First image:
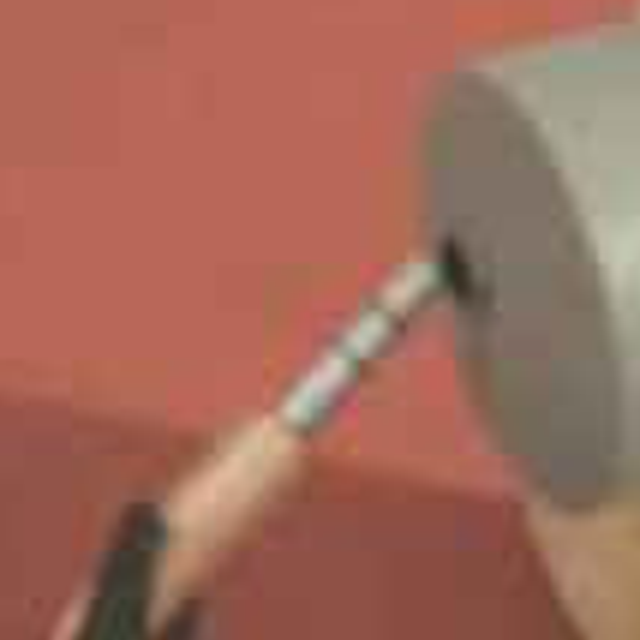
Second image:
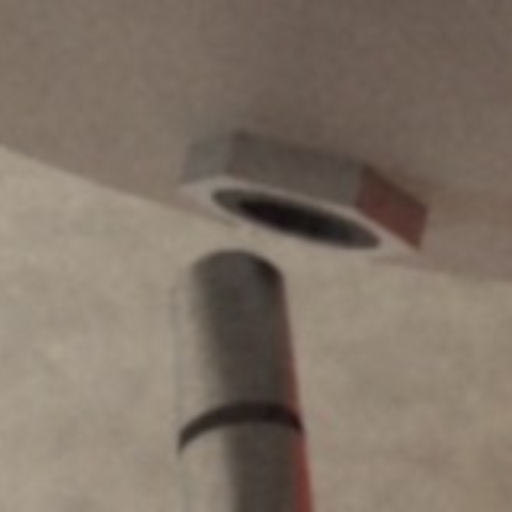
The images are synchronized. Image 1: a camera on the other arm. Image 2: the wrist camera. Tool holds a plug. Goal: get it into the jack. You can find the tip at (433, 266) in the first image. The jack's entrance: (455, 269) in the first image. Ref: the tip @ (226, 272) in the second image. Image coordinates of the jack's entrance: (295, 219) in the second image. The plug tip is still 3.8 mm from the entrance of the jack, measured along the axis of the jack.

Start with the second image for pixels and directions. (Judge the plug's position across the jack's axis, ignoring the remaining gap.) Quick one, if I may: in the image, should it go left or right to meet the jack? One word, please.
right
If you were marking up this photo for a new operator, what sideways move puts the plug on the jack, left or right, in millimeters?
Right, 3 mm
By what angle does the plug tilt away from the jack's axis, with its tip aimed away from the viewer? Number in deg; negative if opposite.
25.9
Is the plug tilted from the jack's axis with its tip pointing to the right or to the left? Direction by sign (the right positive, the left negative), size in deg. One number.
-19.2
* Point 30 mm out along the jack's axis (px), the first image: (249, 328)
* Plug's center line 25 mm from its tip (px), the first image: (309, 403)
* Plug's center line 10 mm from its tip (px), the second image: (243, 456)
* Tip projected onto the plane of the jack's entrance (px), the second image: (245, 204)
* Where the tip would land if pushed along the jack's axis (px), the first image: (459, 259)
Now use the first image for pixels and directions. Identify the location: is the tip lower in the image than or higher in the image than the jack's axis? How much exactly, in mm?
1 mm higher
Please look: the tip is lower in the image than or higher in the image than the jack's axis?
Higher
